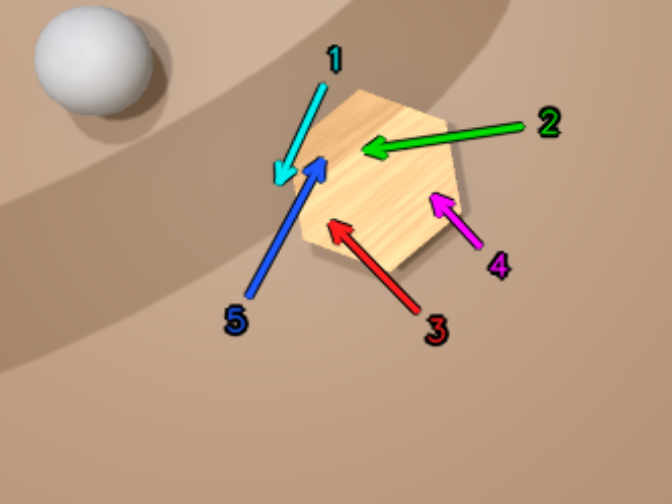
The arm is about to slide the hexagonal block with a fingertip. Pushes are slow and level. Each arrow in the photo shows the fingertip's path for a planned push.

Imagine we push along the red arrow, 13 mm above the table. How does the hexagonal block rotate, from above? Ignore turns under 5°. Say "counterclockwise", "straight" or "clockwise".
clockwise
